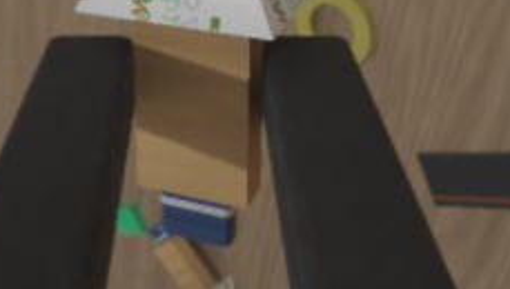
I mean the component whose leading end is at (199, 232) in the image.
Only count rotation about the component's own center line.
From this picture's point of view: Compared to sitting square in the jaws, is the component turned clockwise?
Yes
